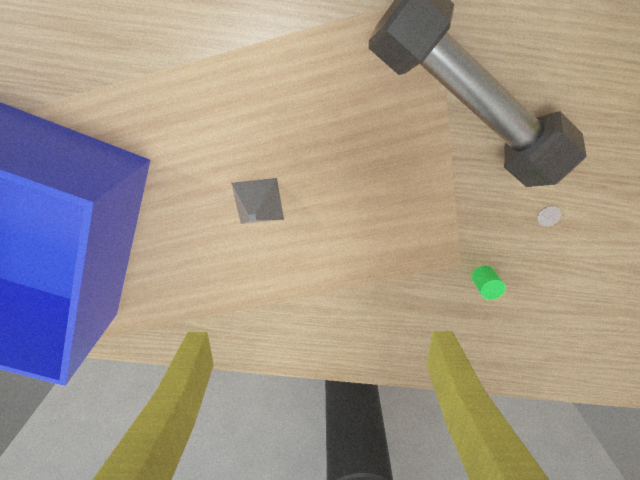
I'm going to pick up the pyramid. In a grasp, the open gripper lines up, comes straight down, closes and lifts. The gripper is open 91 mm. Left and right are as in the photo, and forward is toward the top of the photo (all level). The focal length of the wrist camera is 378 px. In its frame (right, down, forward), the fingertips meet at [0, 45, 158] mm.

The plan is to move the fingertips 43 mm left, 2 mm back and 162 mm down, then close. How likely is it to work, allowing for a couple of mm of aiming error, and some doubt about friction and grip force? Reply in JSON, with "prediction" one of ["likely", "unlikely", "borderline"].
{"prediction": "borderline"}

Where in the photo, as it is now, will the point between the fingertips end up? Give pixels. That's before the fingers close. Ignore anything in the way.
[265, 202]
